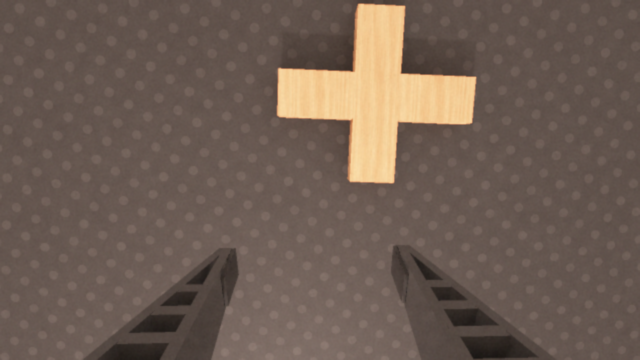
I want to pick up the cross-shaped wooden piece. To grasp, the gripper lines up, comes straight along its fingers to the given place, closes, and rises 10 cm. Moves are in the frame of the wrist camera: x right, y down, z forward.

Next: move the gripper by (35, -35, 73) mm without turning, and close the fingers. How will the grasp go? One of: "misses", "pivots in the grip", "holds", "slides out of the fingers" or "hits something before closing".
misses

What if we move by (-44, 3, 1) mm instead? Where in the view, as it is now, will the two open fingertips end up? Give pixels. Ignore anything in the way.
(123, 269) and (277, 267)

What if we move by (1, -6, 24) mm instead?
(253, 235) and (382, 233)

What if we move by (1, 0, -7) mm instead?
(235, 266) and (399, 263)
